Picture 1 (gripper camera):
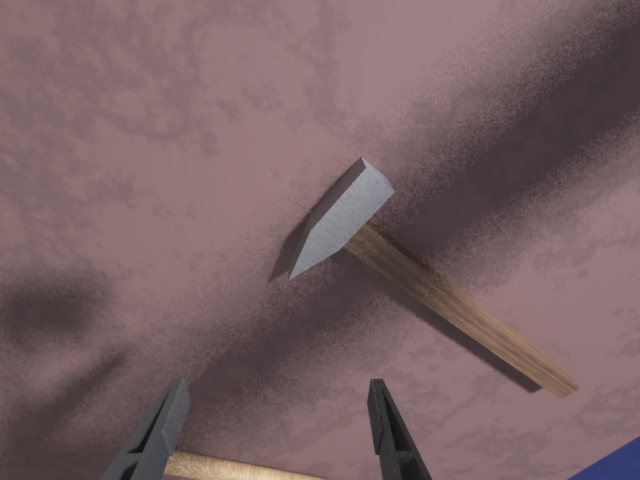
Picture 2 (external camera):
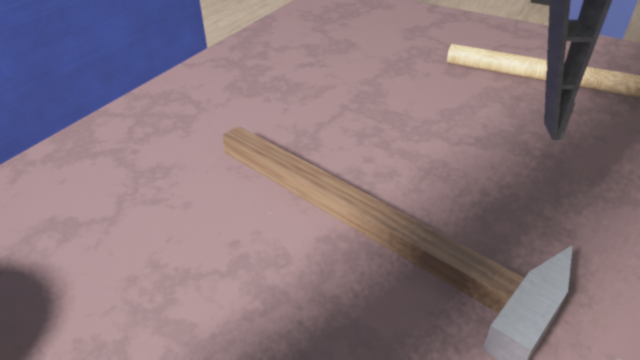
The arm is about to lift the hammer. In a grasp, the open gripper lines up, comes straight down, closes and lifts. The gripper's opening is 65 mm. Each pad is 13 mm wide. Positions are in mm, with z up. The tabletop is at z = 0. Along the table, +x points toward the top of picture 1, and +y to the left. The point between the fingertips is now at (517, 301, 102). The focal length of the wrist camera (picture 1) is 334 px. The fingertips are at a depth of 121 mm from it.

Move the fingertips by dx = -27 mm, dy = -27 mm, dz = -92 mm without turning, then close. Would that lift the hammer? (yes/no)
no

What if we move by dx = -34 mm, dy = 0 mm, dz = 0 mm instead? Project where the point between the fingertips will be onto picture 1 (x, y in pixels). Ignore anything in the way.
(284, 445)

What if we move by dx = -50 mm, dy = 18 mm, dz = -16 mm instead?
(249, 431)

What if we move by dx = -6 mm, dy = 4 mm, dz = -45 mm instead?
(278, 317)

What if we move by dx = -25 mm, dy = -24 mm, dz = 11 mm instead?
(345, 459)

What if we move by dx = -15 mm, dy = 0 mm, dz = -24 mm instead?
(285, 366)

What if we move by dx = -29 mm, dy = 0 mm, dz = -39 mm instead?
(289, 360)
